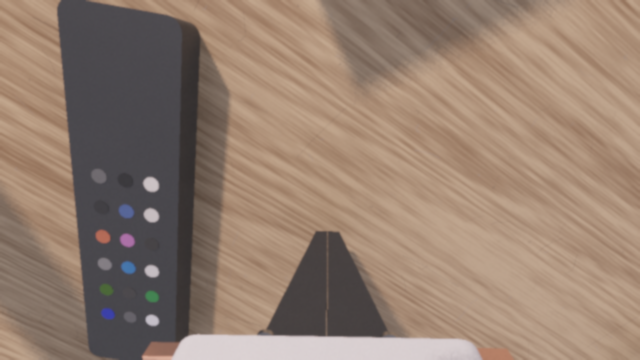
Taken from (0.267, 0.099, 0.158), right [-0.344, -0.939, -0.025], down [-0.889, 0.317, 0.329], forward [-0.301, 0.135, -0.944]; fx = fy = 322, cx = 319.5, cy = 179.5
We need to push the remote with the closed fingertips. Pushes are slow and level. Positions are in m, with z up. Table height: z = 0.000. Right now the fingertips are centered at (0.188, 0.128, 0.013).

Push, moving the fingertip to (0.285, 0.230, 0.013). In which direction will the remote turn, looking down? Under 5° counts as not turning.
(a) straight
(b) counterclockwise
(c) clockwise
b
